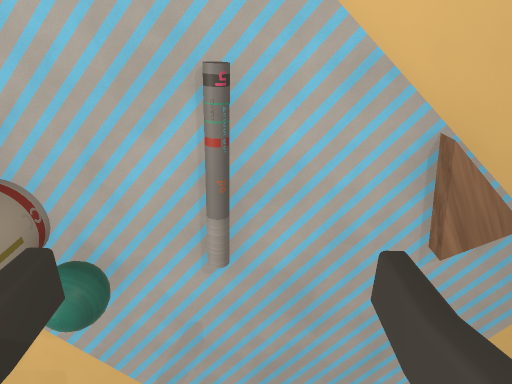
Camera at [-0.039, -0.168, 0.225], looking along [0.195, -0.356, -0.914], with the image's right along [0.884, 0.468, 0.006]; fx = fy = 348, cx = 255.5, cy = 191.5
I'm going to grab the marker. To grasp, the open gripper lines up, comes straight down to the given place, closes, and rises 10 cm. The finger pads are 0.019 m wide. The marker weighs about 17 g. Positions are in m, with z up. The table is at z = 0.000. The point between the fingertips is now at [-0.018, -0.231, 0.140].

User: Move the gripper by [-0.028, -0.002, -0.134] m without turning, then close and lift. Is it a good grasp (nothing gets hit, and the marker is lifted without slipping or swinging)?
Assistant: Yes.

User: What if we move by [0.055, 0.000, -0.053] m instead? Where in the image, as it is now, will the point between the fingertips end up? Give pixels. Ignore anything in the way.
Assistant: [334, 249]

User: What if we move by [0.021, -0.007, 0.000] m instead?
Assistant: [268, 317]
